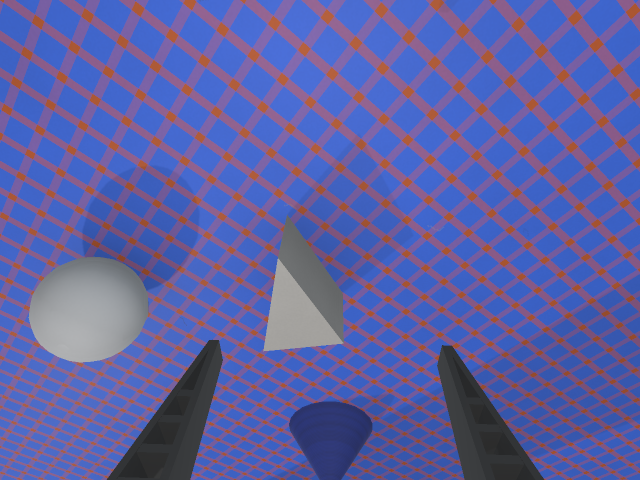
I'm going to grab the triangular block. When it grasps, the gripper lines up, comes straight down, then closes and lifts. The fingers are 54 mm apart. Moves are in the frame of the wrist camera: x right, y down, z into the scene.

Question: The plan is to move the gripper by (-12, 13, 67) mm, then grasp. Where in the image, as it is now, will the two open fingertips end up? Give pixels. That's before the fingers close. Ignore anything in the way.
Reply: (232, 337) and (361, 340)

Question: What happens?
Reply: The fingers miss it, and close on air.

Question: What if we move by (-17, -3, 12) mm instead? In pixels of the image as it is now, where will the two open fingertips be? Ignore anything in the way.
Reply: (171, 328) and (364, 332)
